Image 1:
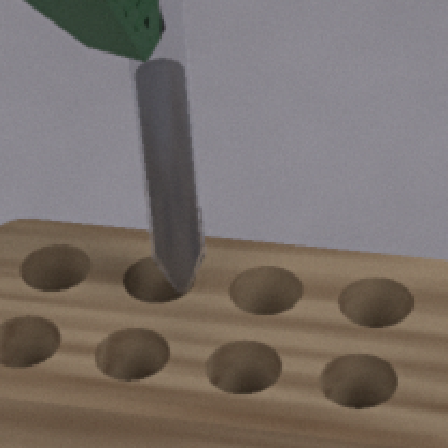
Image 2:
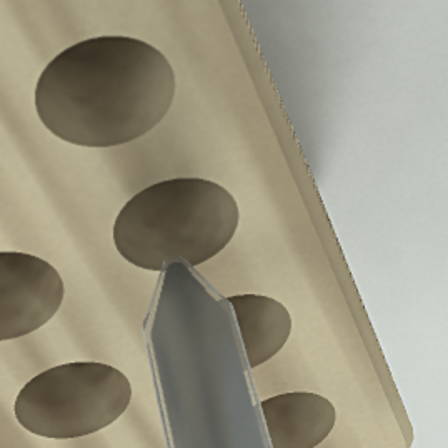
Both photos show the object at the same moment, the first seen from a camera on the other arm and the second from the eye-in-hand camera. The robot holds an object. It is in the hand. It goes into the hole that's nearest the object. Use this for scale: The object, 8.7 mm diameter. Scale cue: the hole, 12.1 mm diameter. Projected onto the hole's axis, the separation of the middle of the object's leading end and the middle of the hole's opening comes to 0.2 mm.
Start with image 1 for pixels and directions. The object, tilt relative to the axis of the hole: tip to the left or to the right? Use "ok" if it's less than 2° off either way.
ok
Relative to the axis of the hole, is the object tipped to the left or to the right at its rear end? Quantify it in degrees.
left, 1°
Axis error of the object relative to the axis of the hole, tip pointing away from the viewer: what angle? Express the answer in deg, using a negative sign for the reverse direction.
1
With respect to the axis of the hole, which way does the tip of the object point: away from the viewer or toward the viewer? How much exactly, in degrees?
away, 1°
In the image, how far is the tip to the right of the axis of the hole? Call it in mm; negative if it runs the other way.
3.6
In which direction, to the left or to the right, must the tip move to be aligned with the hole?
left
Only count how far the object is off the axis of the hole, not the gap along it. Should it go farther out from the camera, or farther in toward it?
Farther out from the camera, 3.1 mm.
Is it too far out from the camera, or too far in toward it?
Too far in toward the camera, 3.1 mm.
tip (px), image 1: (182, 288)
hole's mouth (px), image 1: (159, 278)
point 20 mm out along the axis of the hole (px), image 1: (149, 184)
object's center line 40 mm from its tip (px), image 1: (161, 88)
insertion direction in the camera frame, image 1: [0.07, 0.69, 0.72]
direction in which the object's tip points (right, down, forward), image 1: [0.08, 0.68, 0.73]
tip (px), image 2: (174, 263)
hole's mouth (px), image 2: (176, 225)
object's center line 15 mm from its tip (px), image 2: (203, 383)
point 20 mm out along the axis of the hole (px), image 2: (222, 391)
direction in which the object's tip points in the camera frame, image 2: [-0.24, -0.63, 0.74]
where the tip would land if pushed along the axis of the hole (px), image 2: (173, 261)
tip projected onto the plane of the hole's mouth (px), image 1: (182, 289)
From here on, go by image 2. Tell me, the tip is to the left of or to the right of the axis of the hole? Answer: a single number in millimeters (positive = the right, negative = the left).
-1.2
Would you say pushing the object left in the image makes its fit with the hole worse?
Yes
